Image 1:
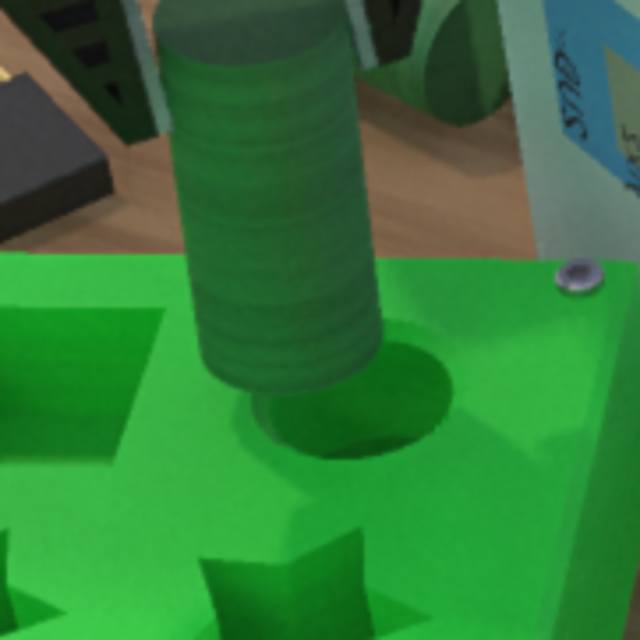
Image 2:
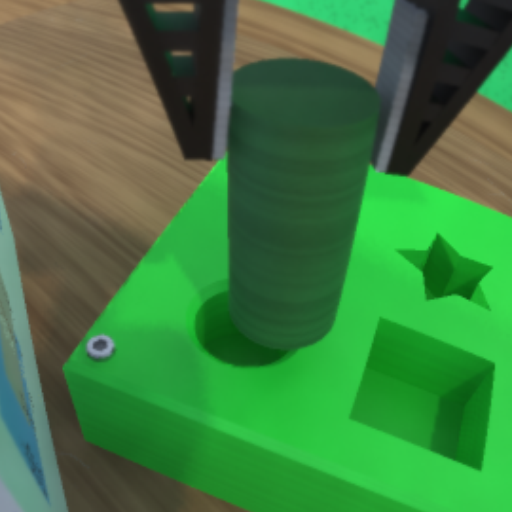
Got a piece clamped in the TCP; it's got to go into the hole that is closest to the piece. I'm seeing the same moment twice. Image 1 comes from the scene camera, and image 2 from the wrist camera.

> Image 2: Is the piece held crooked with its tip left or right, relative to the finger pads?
Right

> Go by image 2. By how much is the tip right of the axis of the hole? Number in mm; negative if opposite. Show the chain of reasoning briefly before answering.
Tip at (282, 305), hole at (246, 319)
Gap along the axis ≈ 6.9 mm
Pushed straight in, it lands at (277, 330)
Its miss has a component of 32.6 px right
Scale that way ≈ 5.26 px/mm
Offset = 32.6 / 5.26 = 6.2 mm
Answer: 6.2

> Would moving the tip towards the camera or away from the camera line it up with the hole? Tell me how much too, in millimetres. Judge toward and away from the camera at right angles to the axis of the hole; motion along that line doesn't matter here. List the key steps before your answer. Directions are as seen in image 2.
Image 2: tip at (282, 305), hole at (246, 319)
Image 1: tip at (292, 340), hole at (359, 388)
Let g be the gap along the axis, d the offset away from image 2's camera, and s the offset to the right in image 2
s ≈ 6.2 mm
In image 2 it looks 3.5 mm out along the axis: 0.67 g + 0.74 d - 0.03 s = 3.5
In image 1 it looks 6.5 mm out along the axis: 0.76 g - 0.64 d + 0.06 s = 6.5
Solving: g = 7.0 mm, d = -1.3 mm
Answer: 1.3 mm away

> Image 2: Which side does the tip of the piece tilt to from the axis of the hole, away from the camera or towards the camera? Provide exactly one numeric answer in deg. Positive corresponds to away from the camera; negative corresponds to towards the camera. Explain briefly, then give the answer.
Tip at (282, 305)
30 mm back along its center line: (297, 167)
If it were straight, that would be at (307, 162)
The difference has a component of 5.7 px towards the camera
At about 3.6 px/mm, that's 5.7 / 3.6 = 1.6 mm
Its top leans asin(1.6 / 30) = 3° that way, so its tip points away from the camera
Answer: 3

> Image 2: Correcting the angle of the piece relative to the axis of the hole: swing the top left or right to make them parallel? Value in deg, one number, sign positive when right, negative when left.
3
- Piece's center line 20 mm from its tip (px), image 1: (272, 190)
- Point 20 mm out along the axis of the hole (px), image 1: (332, 247)
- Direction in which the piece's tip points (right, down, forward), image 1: [-0.03, 0.81, 0.59]
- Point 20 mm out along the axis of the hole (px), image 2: (256, 239)
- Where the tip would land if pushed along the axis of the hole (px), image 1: (301, 388)
